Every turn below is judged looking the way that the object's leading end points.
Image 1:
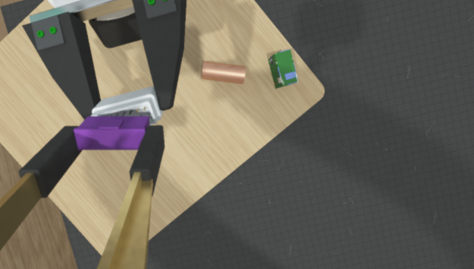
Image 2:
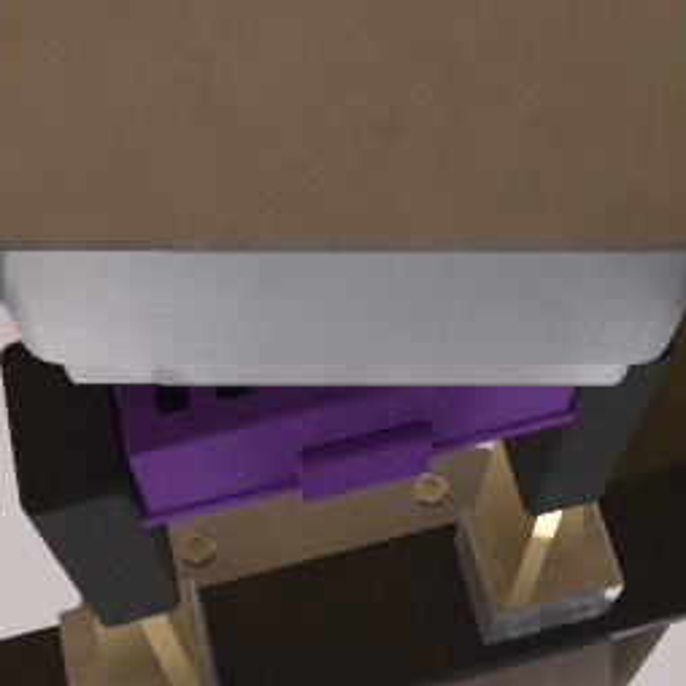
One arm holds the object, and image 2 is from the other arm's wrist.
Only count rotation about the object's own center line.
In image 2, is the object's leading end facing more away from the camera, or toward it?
toward
